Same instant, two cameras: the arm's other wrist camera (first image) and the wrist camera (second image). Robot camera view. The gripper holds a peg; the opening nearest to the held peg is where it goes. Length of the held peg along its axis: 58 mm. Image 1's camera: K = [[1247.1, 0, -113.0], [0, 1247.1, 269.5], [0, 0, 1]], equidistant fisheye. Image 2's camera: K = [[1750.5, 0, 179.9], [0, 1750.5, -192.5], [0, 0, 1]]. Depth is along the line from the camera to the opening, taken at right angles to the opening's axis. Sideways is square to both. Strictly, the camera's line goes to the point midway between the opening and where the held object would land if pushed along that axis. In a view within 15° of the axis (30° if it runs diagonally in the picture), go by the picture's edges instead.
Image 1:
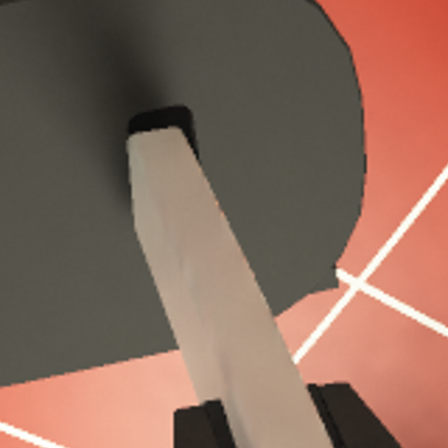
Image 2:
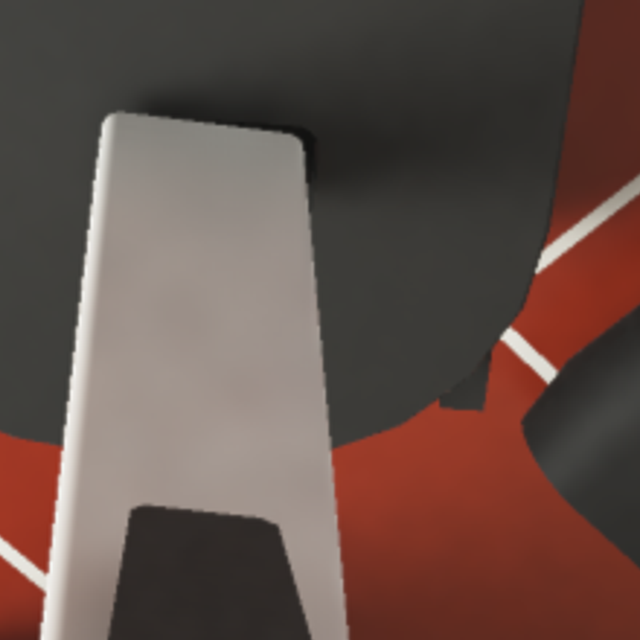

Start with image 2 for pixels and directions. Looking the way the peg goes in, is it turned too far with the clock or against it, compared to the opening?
With it
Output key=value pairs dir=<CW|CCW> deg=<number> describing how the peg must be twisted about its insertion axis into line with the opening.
dir=CCW deg=4
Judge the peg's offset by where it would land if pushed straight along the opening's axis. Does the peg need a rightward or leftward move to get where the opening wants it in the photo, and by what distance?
Rightward, 1 mm
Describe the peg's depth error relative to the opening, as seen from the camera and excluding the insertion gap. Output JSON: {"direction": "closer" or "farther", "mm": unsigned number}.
{"direction": "closer", "mm": 1}
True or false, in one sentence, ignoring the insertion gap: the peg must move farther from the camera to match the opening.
True, it must move farther from the camera.
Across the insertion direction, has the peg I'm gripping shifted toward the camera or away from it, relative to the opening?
It has shifted toward the camera.
